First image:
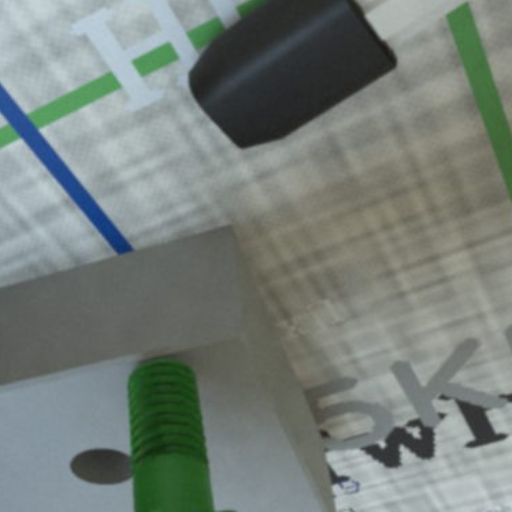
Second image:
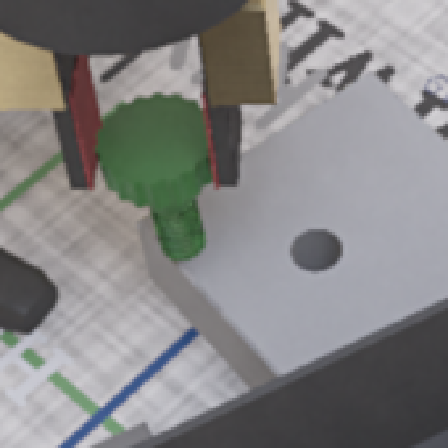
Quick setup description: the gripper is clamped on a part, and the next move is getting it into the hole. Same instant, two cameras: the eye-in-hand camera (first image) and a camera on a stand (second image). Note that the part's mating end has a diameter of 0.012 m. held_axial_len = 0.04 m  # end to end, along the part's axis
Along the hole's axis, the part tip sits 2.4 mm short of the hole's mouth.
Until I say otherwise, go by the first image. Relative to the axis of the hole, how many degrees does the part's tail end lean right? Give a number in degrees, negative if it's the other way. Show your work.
Tip at [161, 380]
20 mm back along its center line: [172, 487]
If it were straight, that would be at [162, 489]
The difference has a component of 9.6 px right
At about 6.75 px/mm, that's 9.6 / 6.75 = 1.4 mm
Its tail end leans asin(1.4 / 20) = 4° that way, so its tip points left
Final answer: 4
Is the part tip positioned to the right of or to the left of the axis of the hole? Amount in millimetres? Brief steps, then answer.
Tip at [161, 380], hole at [103, 467]
Gap along the axis ≈ 2.4 mm
Pushed straight in, it lands at [161, 368]
Its miss has a component of 54.6 px right
Scale that way ≈ 5.44 px/mm
Offset = 54.6 / 5.44 = 10.0 mm
Final answer: right, 10.0 mm
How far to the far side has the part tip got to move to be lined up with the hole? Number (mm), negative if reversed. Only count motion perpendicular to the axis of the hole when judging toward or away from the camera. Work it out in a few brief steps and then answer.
The first image: tip at [161, 380], hole at [103, 467]
The second image: tip at [183, 244], hole at [316, 250]
Let g be the gap along the axis, d the offset away from the first image's camera, and s the offset to the right in the first image
s ≈ 10.0 mm
In the first image it looks -14.4 mm out along the axis: 0.86 g + 0.51 d - 0.02 s = -14.4
In the second image it looks -32.8 mm across the axis (right is positive): 0.99 d - 0.16 s = -32.8
Solving: g = 2.2 mm, d = -31.5 mm
Final answer: 31.5
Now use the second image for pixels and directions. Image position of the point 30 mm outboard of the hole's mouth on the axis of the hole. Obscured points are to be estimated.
[308, 178]
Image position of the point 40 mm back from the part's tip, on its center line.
[155, 138]
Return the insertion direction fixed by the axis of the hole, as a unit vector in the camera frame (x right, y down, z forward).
[0.03, 0.57, 0.82]
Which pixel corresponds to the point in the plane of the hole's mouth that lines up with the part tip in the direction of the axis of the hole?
[184, 249]
